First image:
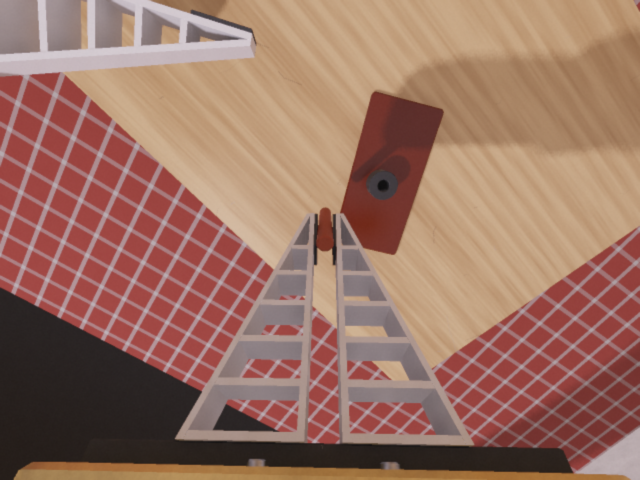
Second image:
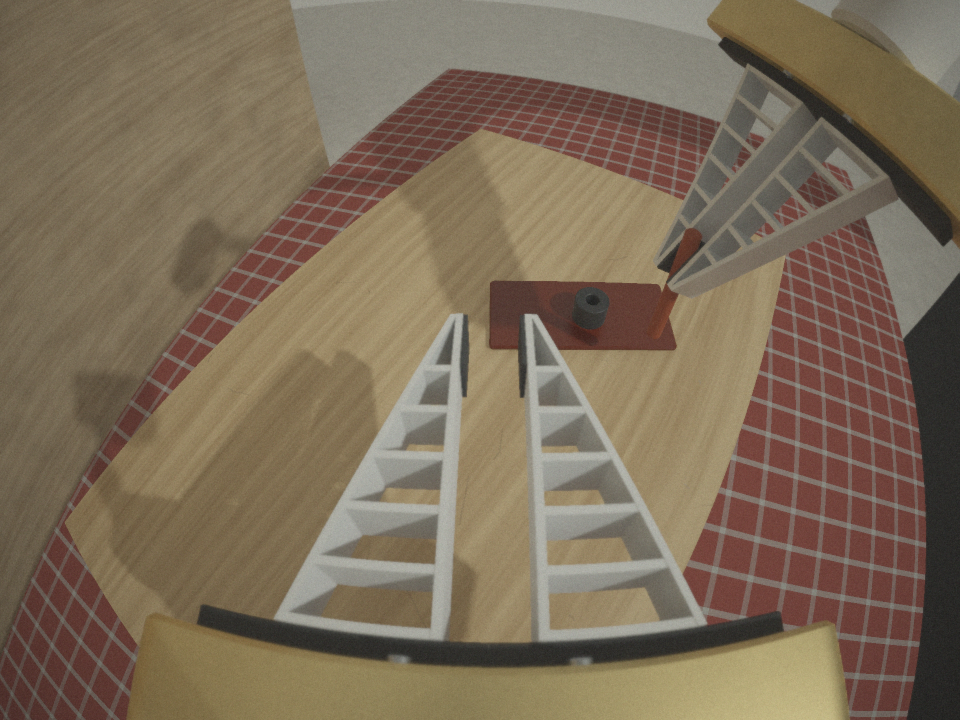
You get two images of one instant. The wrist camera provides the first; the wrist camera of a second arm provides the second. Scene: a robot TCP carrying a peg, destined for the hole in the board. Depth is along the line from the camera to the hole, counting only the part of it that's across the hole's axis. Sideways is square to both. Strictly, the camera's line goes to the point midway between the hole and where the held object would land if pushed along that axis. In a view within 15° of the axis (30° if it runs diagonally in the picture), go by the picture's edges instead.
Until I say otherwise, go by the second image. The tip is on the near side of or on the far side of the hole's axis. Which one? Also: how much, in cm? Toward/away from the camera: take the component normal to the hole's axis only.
Near side, 2.24 cm
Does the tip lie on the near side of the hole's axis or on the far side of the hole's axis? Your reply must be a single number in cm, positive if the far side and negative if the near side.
-2.24
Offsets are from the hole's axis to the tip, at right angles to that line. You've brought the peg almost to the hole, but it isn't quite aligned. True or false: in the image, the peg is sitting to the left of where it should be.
False
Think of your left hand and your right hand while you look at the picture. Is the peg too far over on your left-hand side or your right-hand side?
It's too far over on the right-hand side.
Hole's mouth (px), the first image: (383, 185)
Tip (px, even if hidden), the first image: (325, 212)
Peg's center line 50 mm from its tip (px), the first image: (325, 233)
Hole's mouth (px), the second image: (592, 299)
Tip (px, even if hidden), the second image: (653, 333)
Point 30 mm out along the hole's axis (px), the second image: (601, 261)
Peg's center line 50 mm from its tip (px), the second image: (682, 262)
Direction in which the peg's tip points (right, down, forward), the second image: [0.02, 0.57, 0.82]
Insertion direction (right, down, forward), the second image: [0.02, 0.57, 0.82]
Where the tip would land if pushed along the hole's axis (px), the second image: (645, 350)
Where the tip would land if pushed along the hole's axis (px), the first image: (325, 208)
